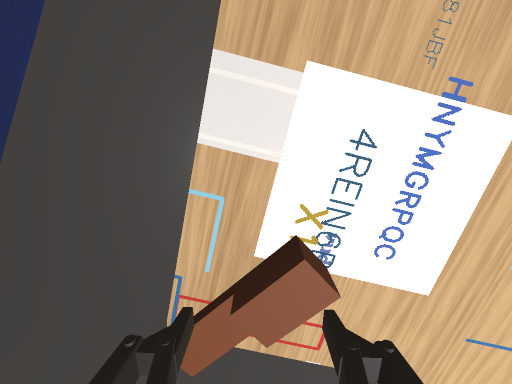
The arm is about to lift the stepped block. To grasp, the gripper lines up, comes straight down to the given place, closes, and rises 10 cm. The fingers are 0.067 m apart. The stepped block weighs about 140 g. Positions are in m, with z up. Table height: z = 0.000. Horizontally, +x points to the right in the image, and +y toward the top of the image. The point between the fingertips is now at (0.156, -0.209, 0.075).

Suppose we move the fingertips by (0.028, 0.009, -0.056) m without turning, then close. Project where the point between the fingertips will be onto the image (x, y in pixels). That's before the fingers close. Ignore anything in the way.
(296, 248)

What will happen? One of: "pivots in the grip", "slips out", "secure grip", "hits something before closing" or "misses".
slips out

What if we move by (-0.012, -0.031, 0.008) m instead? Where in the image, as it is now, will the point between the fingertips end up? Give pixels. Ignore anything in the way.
(234, 379)

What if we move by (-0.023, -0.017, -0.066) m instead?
(230, 270)

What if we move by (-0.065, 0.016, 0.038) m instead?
(67, 367)

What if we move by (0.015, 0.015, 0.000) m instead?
(287, 293)

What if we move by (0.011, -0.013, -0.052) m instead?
(273, 277)

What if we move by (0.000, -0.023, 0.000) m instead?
(257, 352)

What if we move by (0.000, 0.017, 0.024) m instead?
(257, 332)

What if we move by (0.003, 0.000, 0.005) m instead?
(263, 327)
